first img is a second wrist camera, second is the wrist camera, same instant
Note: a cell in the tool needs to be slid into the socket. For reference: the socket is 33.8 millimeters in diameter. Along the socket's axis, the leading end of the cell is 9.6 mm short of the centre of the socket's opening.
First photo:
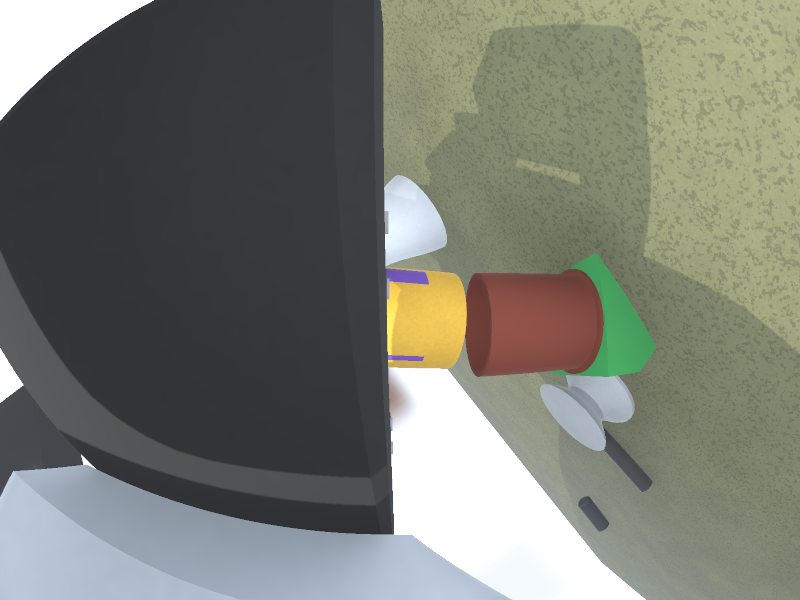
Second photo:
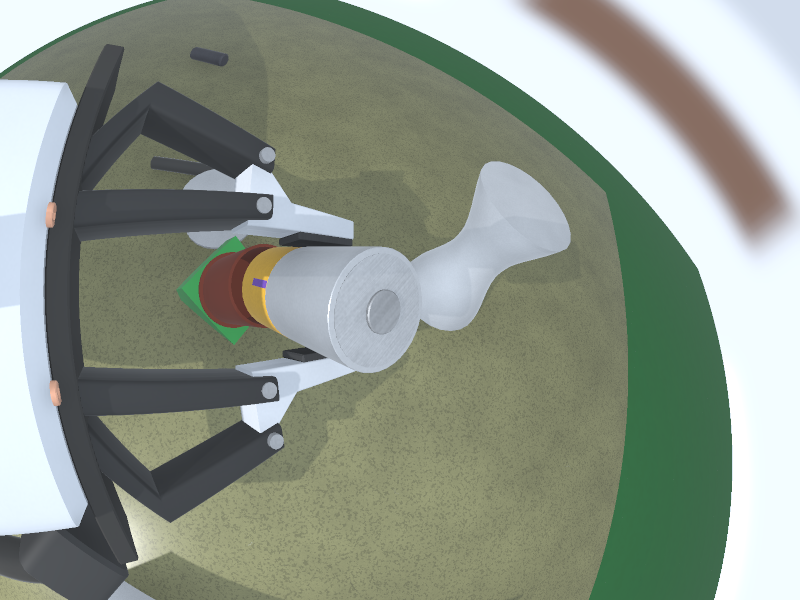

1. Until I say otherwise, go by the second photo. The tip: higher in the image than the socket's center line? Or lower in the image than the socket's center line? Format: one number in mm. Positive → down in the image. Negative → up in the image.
1

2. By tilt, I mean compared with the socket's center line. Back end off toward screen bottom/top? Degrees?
Toward screen bottom, 8°

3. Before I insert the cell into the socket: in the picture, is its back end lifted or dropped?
Dropped

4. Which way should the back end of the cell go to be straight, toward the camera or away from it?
Away from the camera, by 6°.

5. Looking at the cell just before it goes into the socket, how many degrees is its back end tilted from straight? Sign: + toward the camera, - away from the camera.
+6°

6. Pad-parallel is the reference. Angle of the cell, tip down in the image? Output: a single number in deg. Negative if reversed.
-9
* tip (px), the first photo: (449, 320)
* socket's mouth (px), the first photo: (476, 324)
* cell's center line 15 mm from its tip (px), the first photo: (406, 318)
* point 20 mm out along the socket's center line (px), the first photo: (419, 325)
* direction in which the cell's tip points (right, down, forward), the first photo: [0.98, 0.07, 0.17]
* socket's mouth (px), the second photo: (266, 285)
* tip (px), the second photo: (279, 287)
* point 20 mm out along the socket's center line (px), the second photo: (290, 282)
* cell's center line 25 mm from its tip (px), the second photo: (309, 294)
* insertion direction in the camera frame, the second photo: [-0.79, 0.02, 0.61]
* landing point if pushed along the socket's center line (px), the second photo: (268, 288)
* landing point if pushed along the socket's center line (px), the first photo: (476, 320)

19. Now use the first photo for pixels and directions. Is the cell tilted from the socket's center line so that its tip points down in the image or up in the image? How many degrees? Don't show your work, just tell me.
4 degrees down

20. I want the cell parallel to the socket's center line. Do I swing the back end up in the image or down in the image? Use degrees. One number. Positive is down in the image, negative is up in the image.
4
